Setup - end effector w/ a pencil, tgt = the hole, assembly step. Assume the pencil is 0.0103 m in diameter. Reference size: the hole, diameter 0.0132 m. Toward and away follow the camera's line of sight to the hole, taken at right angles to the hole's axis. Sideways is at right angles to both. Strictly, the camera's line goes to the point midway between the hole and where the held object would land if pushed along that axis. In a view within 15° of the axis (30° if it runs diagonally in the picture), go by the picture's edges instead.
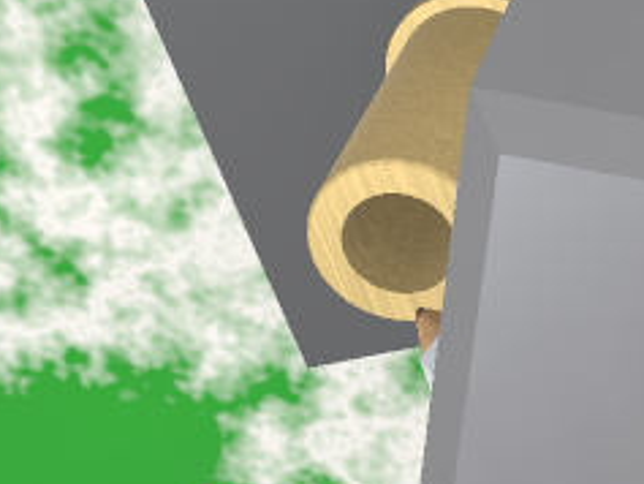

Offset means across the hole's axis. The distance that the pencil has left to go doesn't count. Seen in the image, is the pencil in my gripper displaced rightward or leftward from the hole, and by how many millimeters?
Rightward, 5.1 mm

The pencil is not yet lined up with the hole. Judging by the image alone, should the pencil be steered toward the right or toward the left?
Toward the left

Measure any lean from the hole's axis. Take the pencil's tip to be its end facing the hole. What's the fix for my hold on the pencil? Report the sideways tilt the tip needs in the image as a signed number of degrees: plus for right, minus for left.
16.5°

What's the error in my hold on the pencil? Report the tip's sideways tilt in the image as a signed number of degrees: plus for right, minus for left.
-16.5°

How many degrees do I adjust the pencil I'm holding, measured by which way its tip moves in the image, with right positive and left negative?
16.5°

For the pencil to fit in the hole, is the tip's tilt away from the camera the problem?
Yes

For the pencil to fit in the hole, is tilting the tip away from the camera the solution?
No

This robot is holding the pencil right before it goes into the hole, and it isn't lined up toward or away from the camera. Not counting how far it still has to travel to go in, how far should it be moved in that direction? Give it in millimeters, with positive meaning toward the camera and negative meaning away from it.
+6.5 mm

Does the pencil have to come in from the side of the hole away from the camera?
Yes

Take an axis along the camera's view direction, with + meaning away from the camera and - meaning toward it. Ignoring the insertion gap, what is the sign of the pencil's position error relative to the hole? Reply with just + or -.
+
